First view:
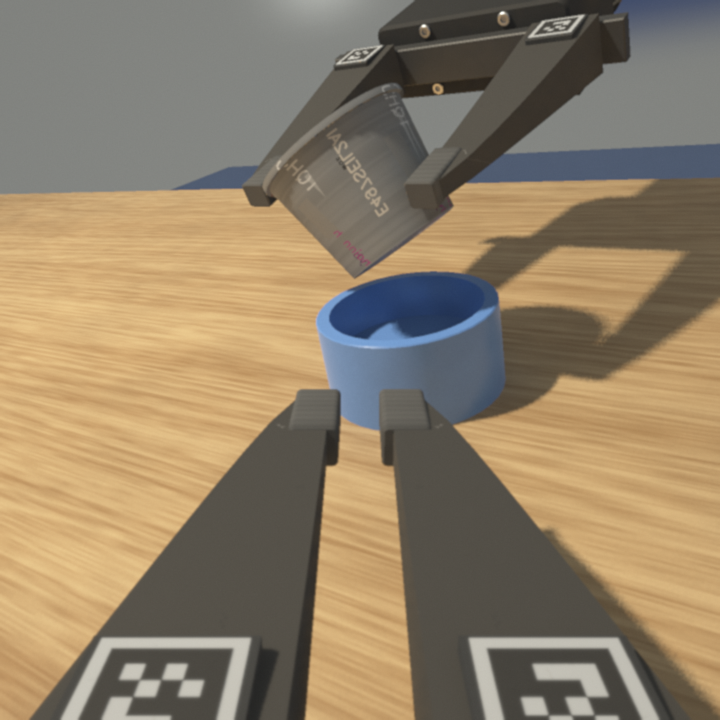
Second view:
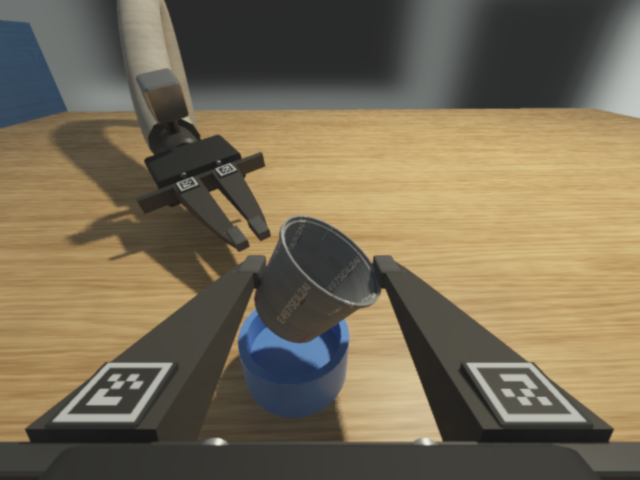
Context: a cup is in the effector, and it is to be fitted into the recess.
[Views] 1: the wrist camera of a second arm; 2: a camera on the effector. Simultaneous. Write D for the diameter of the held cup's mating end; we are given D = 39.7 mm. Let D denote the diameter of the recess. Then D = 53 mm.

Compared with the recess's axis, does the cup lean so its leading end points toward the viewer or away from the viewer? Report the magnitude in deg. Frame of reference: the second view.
5° away
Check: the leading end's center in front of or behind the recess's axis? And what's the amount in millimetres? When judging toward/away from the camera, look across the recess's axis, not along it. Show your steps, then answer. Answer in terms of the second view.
The second view: leading end at [289, 308], recess at [294, 332]
The first view: leading end at [403, 243], recess at [405, 304]
Let g be the gap along the axis, d the offset away from the second view's camera, and s the offset to the right in the second view
s ≈ -1.5 mm
In the second view it looks 12.0 mm out along the axis: 0.64 g + 0.77 d + 0.01 s = 12.0
In the first view it looks 19.9 mm out along the axis: 0.92 g - 0.35 d + 0.17 s = 19.9
Solving: g = 21.2 mm, d = -2.0 mm
So: 2.0 mm in front
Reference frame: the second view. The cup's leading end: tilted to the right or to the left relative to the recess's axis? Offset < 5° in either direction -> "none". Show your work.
Leading end at [289, 308]
30 mm back along its center line: [321, 270]
If it were straight, that would be at [285, 262]
The difference has a component of 35.0 px to the right
At about 2.15 px/mm, that's 35.0 / 2.15 = 16.3 mm
Its top leans asin(16.3 / 30) = 33° that way, so its leading end points to the left
So: left
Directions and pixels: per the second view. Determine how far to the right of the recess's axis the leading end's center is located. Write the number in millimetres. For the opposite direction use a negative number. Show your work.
Leading end at [289, 308], recess at [294, 332]
Gap along the axis ≈ 21.2 mm
Pushed straight in, it lands at [291, 335]
Its miss has a component of 2.8 px to the left
Scale that way ≈ 1.8 px/mm
Offset = 2.8 / 1.8 = 1.6 mm
So: -1.6
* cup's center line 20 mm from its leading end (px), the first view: [368, 192]
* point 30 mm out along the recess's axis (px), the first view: [393, 218]
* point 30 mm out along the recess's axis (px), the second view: [291, 292]
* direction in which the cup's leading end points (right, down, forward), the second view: [-0.55, 0.69, 0.47]
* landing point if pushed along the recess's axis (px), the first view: [412, 302]
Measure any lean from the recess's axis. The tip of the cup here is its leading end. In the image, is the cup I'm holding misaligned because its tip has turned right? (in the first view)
Yes
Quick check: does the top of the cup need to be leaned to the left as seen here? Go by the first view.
No.
